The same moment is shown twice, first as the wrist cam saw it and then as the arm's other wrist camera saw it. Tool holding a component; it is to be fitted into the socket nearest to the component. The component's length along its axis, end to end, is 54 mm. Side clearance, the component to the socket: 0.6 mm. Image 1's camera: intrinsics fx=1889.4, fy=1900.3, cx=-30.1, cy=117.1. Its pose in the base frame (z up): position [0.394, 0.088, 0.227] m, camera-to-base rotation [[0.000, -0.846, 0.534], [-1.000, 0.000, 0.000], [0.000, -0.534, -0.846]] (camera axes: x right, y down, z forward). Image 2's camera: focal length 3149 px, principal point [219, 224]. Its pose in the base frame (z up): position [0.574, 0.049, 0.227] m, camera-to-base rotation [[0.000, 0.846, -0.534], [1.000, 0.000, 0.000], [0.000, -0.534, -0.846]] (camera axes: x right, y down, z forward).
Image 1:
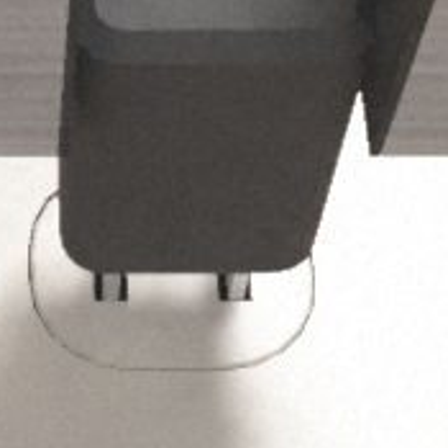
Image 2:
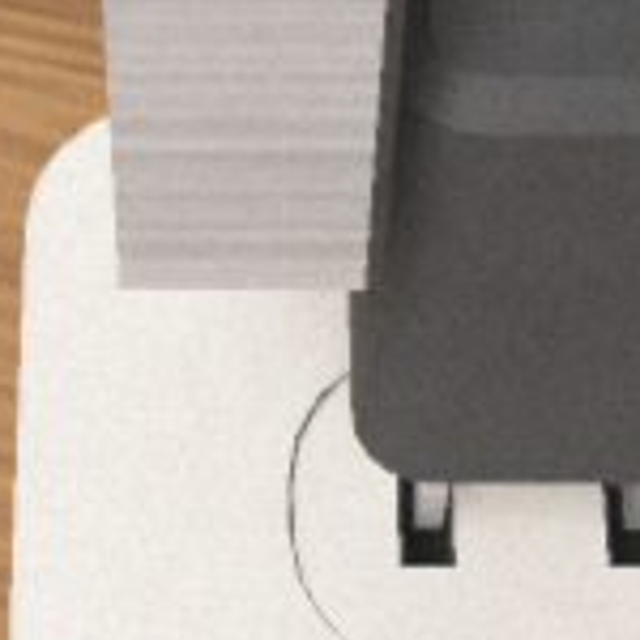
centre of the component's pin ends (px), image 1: [171, 274]
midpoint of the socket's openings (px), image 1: [171, 264]
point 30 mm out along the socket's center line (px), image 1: [201, 107]
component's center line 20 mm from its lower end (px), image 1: [186, 175]
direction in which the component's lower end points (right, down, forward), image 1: [0.02, 0.53, 0.85]
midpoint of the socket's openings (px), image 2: [528, 505]
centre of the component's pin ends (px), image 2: [529, 485]
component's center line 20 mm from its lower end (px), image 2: [565, 320]
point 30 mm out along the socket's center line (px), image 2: [575, 248]
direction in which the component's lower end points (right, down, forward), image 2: [-0.02, 0.53, 0.85]
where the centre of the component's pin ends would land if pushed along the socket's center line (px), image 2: [529, 487]
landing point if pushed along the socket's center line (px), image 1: [170, 275]
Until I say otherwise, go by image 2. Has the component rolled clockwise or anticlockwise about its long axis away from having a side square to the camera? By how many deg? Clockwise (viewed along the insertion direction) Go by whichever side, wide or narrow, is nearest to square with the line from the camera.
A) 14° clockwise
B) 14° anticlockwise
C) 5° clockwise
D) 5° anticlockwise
B
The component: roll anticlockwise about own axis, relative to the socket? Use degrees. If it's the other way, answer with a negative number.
0
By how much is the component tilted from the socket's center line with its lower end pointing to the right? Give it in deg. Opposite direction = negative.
-1
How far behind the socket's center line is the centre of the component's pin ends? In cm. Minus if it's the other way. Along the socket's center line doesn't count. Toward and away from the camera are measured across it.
0.1
